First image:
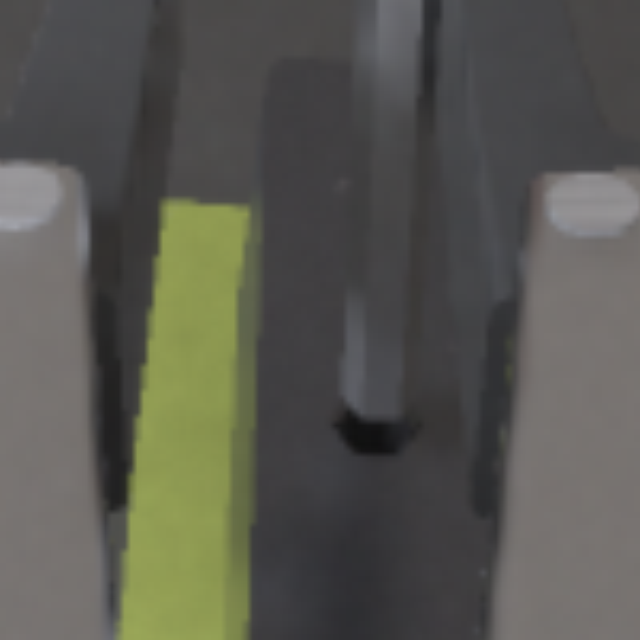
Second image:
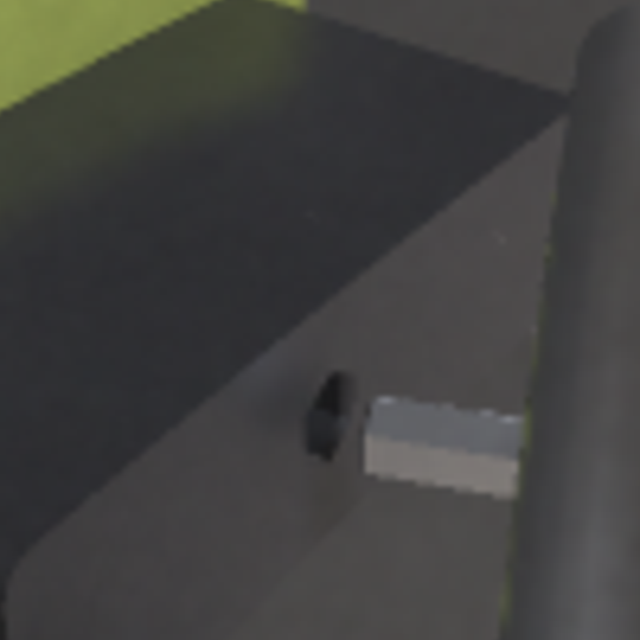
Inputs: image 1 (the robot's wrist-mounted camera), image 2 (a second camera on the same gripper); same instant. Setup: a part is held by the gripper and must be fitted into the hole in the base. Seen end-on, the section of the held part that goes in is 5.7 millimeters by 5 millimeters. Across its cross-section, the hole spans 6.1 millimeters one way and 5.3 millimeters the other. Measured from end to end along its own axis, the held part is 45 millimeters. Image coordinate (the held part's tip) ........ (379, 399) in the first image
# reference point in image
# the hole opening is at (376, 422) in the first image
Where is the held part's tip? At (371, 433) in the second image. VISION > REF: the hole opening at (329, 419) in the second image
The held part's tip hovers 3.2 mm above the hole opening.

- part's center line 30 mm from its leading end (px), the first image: (394, 93)
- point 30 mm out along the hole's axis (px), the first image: (432, 187)
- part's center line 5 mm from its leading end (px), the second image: (443, 445)
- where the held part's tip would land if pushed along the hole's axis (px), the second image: (329, 417)
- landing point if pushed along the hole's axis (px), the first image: (374, 421)
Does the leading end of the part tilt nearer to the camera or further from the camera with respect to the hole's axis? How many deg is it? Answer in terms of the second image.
nearer, 6.2°
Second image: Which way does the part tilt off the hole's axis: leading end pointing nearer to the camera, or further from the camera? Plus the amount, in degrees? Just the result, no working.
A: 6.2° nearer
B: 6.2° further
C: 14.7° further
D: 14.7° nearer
A
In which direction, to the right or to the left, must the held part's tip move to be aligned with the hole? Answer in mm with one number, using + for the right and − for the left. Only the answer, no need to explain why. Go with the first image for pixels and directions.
+0.2
